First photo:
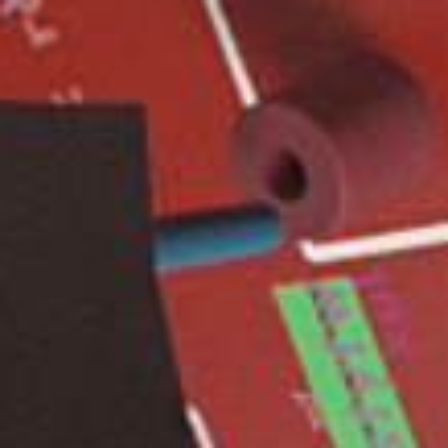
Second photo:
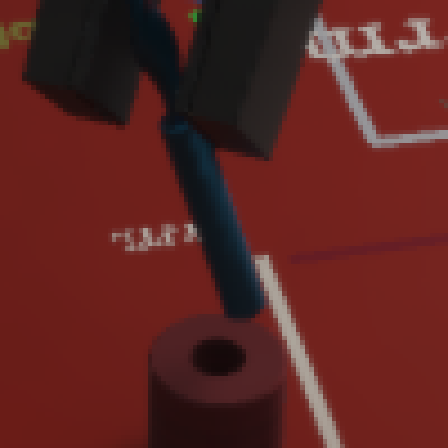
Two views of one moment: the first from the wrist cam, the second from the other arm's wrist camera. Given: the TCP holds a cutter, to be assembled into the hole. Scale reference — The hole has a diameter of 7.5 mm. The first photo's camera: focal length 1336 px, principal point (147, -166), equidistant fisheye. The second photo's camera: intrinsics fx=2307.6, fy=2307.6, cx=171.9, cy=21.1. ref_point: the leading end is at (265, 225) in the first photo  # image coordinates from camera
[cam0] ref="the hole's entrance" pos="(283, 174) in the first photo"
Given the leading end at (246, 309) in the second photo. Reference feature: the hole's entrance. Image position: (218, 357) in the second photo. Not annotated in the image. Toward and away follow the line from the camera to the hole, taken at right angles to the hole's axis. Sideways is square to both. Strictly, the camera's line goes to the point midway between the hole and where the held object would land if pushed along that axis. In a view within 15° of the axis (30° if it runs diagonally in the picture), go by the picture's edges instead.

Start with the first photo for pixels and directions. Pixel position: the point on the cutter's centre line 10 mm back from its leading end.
(210, 234)
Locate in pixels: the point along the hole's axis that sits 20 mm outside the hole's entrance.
(166, 240)
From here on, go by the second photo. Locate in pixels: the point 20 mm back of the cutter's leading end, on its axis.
(203, 187)
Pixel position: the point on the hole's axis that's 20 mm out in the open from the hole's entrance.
(221, 241)
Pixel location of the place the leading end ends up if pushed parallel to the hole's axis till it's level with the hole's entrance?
(244, 347)
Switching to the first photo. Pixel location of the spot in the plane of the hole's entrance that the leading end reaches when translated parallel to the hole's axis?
(301, 203)
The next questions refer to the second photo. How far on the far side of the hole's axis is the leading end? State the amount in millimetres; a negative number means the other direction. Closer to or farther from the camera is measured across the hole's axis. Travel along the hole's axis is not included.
2.1
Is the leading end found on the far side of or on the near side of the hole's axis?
Far side
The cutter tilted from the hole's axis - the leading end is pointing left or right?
Right
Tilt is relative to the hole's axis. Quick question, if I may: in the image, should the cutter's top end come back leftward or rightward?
It should come back 18° rightward.
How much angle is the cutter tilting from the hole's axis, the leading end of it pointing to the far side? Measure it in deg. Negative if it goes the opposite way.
-6
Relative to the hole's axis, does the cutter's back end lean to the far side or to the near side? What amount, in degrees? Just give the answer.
Far side, 6°
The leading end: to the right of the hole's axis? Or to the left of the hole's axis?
Right
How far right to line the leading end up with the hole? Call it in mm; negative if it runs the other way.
-3.5
